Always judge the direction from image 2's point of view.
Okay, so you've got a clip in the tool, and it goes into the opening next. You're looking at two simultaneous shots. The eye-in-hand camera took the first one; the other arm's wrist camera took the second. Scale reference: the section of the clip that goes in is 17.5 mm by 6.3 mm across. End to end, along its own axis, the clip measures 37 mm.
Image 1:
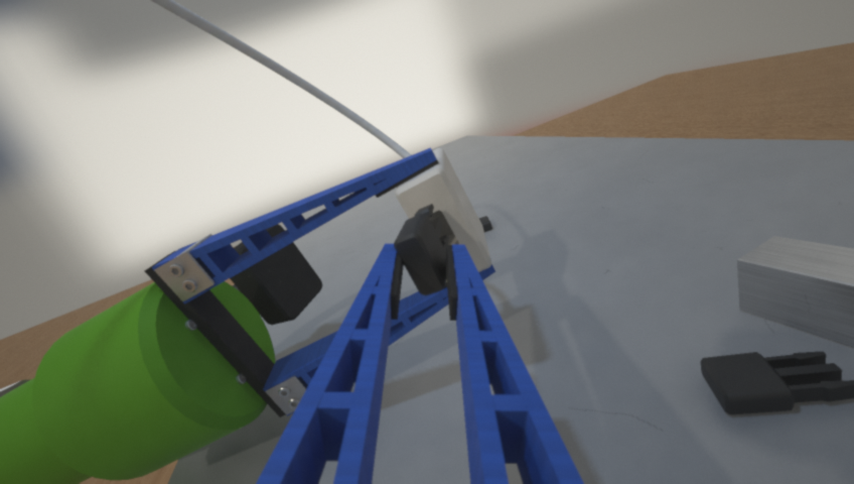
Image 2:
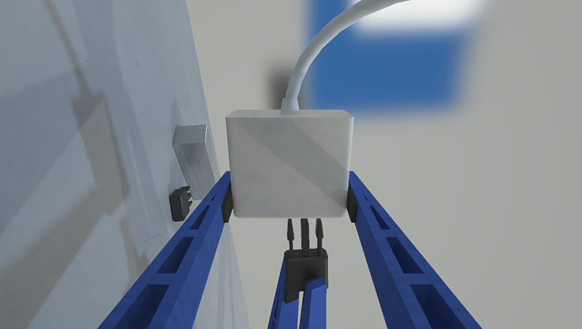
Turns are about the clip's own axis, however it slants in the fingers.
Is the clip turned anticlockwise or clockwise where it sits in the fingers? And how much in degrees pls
27° clockwise

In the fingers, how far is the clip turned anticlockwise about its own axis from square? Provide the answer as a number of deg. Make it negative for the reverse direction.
-27
